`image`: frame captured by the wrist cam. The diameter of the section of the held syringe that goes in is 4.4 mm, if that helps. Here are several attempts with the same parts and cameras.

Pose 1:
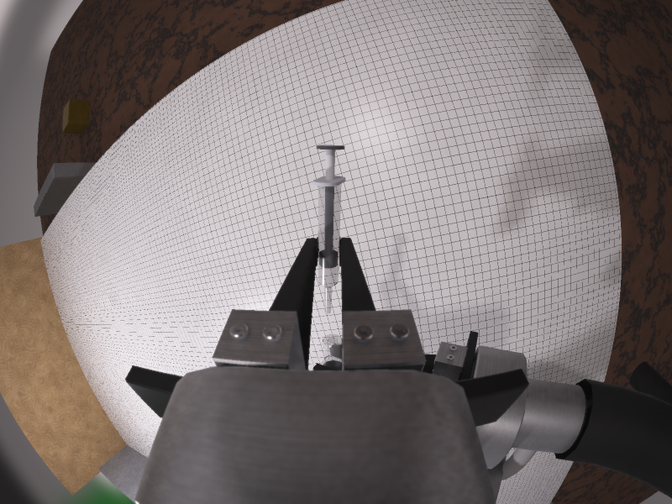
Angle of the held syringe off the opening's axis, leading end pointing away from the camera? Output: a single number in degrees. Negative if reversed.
0

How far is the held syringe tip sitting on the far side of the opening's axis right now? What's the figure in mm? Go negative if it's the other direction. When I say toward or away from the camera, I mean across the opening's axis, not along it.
-0.6

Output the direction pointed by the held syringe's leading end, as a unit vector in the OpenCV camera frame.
[-0.03, 0.91, 0.42]

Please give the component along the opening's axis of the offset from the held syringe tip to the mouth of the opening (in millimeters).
22.2

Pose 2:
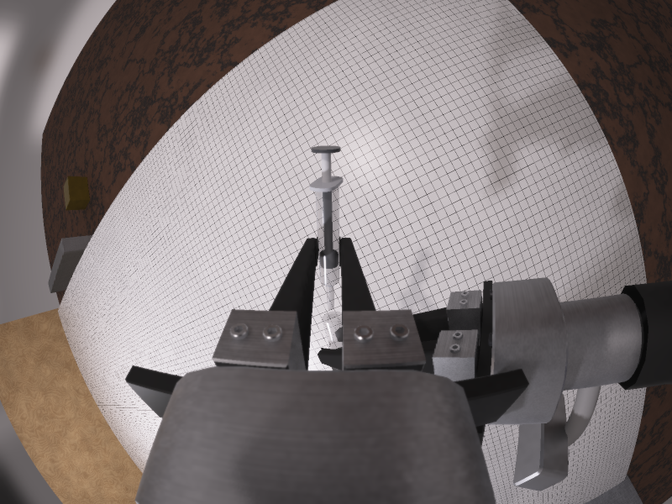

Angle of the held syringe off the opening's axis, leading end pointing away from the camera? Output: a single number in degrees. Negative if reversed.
16

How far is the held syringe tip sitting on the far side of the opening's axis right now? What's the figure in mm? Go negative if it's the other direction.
5.6

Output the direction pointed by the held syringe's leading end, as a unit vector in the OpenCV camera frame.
[0.01, 0.86, 0.51]

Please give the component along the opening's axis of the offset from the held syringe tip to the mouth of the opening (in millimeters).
2.3

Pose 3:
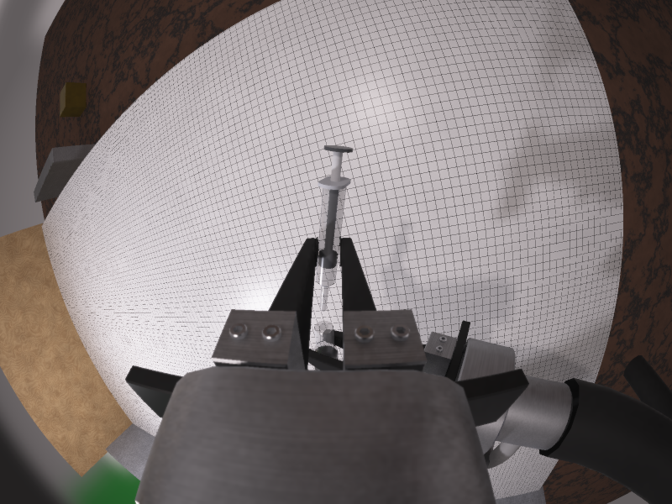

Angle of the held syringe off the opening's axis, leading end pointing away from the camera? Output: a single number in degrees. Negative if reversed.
-2

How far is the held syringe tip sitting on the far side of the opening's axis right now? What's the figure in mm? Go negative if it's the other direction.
-3.4

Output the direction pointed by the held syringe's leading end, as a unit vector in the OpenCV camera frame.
[-0.10, 0.88, 0.47]

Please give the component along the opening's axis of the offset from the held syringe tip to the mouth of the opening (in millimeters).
17.9

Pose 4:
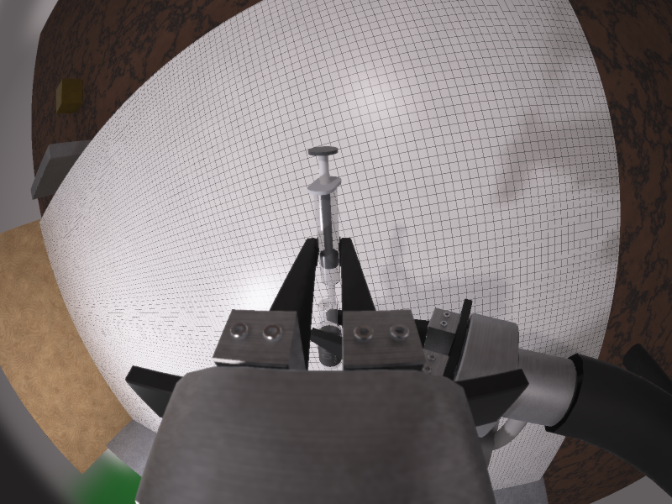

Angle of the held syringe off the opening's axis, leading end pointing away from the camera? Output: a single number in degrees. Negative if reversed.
2

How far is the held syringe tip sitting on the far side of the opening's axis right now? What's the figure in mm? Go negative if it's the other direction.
-9.1

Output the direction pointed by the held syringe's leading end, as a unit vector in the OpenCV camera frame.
[0.04, 0.83, 0.55]

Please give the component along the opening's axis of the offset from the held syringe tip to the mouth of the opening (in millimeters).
7.0

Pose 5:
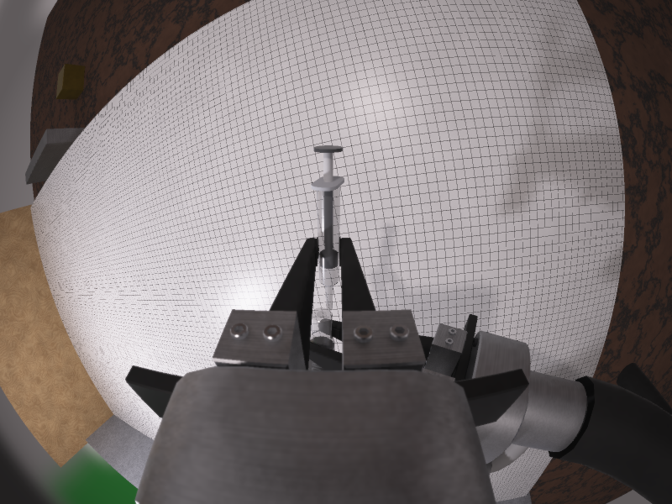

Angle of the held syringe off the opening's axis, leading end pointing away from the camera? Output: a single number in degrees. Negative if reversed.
-1

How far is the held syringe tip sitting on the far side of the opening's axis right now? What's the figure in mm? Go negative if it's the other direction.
4.7

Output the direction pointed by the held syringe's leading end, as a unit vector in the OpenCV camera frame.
[-0.01, 0.87, 0.50]

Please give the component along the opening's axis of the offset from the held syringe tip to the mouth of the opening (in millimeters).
0.2

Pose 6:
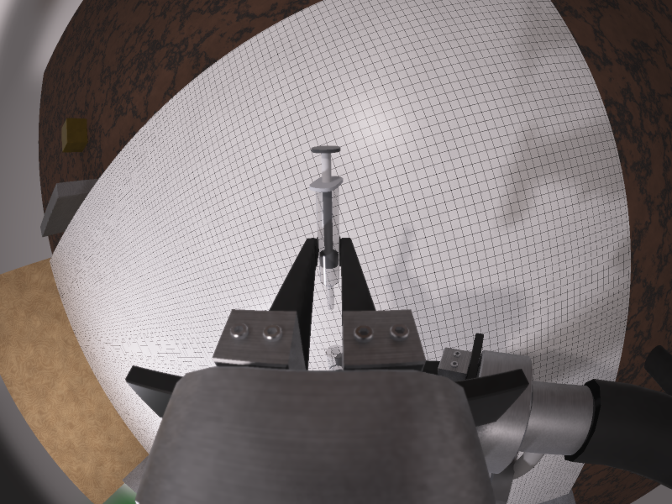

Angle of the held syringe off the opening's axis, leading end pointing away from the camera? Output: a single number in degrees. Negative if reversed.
5

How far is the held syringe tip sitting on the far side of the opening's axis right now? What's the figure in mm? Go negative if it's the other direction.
7.7

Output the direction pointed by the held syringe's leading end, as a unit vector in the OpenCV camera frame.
[0.01, 0.86, 0.51]

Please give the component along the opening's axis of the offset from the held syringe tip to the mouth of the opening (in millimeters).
27.9

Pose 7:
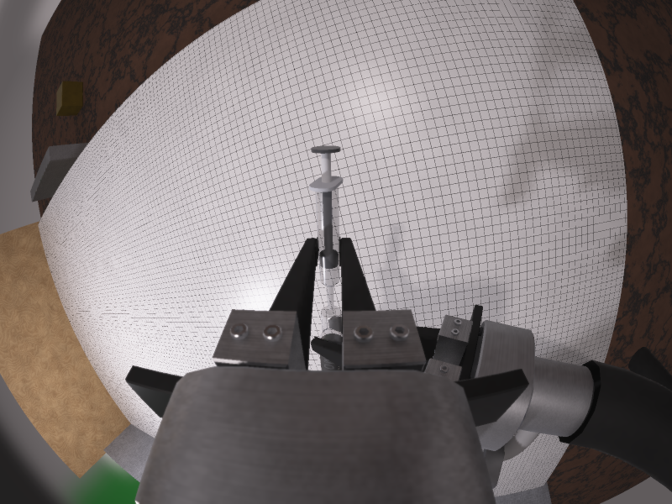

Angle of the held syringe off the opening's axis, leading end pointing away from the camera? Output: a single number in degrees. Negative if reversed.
0

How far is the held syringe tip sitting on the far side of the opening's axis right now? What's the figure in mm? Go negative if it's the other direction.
0.0

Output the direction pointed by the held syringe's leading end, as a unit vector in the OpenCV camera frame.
[0.02, 0.86, 0.51]

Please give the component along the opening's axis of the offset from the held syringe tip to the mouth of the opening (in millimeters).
2.9

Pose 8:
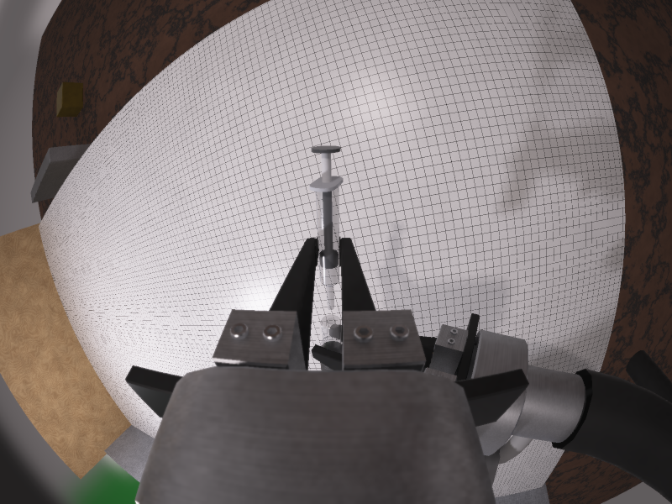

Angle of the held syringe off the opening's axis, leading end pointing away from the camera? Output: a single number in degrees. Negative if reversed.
0

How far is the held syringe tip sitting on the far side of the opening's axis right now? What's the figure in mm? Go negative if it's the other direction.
0.0

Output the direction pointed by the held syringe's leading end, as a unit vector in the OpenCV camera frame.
[0.01, 0.86, 0.51]

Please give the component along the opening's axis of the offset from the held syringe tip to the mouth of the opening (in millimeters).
10.6
